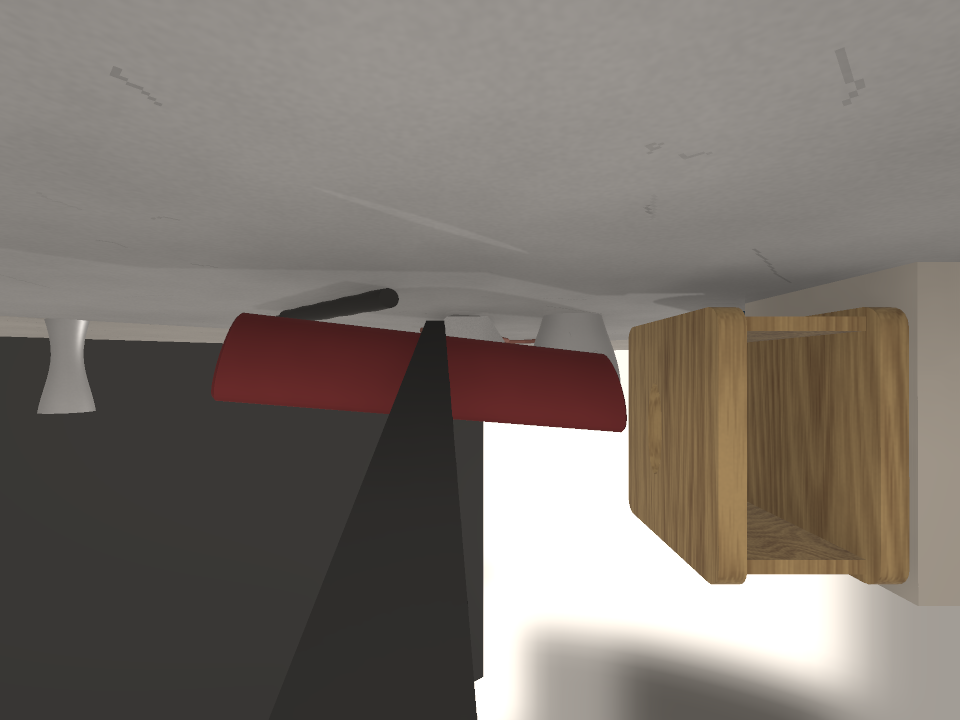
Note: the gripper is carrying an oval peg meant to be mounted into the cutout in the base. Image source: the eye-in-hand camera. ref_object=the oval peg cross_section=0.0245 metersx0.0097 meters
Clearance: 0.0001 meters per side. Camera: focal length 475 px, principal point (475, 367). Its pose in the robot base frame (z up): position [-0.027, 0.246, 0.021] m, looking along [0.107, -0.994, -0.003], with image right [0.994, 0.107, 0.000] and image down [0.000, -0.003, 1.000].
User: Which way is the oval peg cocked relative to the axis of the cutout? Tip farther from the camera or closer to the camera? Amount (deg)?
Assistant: Farther, 12°
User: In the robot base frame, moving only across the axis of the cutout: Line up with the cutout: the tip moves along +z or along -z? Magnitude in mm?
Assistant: +z, 10.4 mm
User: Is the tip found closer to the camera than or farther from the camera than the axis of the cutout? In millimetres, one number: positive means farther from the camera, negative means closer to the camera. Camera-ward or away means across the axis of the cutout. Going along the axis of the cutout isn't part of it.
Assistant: -7.1
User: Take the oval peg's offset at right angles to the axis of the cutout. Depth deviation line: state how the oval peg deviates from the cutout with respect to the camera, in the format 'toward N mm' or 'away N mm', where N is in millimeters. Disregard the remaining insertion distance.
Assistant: toward 7.1 mm
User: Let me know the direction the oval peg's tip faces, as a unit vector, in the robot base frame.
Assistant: [0.99, -0.10, 0.10]
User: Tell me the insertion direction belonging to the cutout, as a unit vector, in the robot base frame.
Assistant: [0.99, 0.11, 0.00]
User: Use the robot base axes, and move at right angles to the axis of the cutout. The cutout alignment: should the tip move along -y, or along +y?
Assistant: -y
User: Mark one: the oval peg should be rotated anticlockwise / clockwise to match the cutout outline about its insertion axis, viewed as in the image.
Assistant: clockwise
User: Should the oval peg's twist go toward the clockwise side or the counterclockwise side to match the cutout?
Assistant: clockwise
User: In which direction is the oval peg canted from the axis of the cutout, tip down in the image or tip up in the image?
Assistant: Down
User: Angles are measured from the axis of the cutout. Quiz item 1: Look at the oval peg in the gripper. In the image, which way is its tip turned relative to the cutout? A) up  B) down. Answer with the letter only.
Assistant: B
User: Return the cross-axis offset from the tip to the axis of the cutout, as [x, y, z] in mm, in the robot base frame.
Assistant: [0.7, -6.2, 10.4]
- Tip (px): (612, 391)
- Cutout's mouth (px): (654, 428)
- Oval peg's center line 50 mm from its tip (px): (419, 372)
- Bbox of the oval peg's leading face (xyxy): [600, 356, 626, 429]
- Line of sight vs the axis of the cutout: 69°
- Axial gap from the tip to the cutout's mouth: 13.1 mm
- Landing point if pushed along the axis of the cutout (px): (663, 391)
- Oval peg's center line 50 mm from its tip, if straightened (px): (418, 391)
